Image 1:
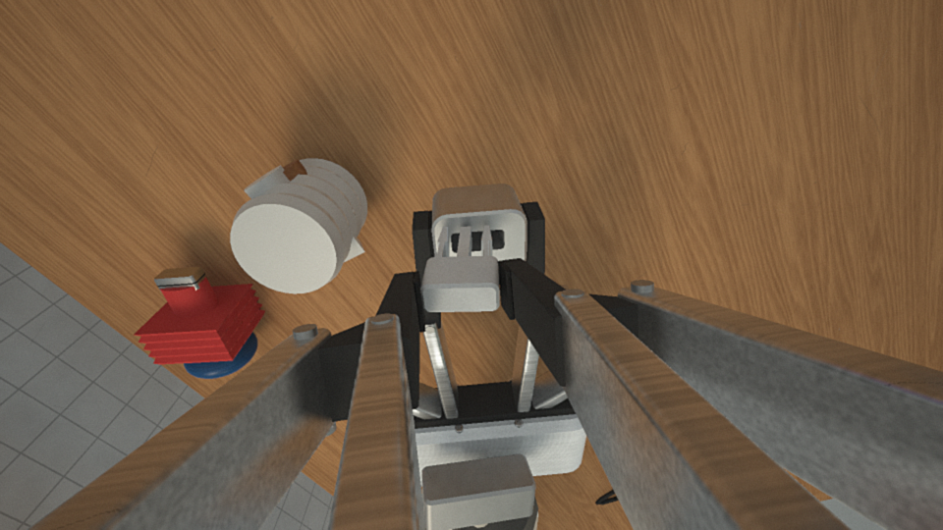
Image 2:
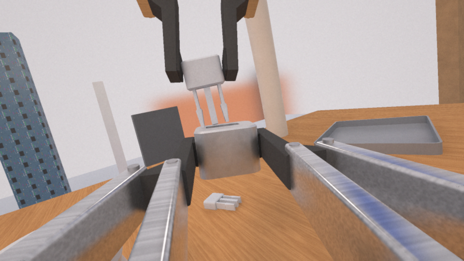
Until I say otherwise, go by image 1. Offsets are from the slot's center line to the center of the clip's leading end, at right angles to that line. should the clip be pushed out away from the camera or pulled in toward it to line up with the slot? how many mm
pushed out away from the camera, 4.3 mm
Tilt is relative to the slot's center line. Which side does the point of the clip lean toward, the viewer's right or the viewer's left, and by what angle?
The viewer's right, 6°
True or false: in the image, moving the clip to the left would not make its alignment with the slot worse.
False
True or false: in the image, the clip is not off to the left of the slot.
False
